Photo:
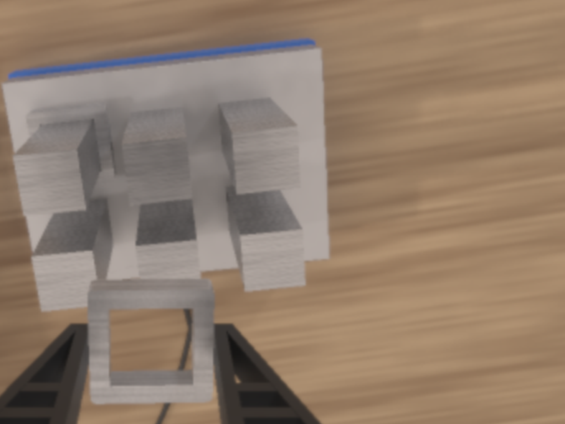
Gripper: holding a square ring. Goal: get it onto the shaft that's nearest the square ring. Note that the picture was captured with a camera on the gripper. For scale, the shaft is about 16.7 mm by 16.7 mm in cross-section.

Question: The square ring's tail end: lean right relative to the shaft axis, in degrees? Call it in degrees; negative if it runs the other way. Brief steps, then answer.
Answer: Leading end at (151, 333)
10 mm back along its center line: (151, 358)
If it were straight, that would be at (150, 360)
The difference has a component of 1.4 px right
At about 5.09 px/mm, that's 1.4 / 5.09 = 0.3 mm
Its tail end leans asin(0.3 / 10) = 2° that way, so its leading end points left
Answer: 2
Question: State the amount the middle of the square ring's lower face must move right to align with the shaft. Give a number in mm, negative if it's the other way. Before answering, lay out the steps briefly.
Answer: Leading end at (151, 333), shaft at (169, 271)
Gap along the axis ≈ 38.8 mm
Pushed straight on, it lands at (154, 259)
Its miss has a component of 15.1 px left
Scale that way ≈ 3.68 px/mm
Offset = 15.1 / 3.68 = 4.1 mm
Answer: 4.1
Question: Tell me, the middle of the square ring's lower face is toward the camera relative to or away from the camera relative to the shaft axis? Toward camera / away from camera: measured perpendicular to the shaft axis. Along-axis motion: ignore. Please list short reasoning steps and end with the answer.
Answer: Leading end at (151, 333), shaft at (169, 271)
Gap along the axis ≈ 38.8 mm
Pushed straight on, it lands at (154, 259)
Its miss has a component of 11.6 px toward the camera
Scale that way ≈ 3.38 px/mm
Offset = 11.6 / 3.38 = 3.4 mm
Answer: toward
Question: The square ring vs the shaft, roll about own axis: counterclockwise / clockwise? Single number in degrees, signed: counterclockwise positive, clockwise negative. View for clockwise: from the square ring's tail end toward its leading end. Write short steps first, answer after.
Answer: Across its leading end, its midline runs from (91, 334) to (210, 333)
Matched to the shaft, that would run from (91, 340) to (210, 327)
So it's rolled about 6° clockwise
Answer: -6
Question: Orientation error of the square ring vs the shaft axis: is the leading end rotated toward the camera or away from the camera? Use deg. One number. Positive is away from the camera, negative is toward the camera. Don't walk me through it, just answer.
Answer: 3
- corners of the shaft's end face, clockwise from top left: (135, 246), (196, 239), (202, 295), (142, 301)
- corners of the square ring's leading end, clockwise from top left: (89, 279), (211, 277), (209, 386), (93, 388)
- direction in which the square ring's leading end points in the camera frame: [-0.03, -0.24, 0.97]
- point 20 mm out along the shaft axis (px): (169, 306)
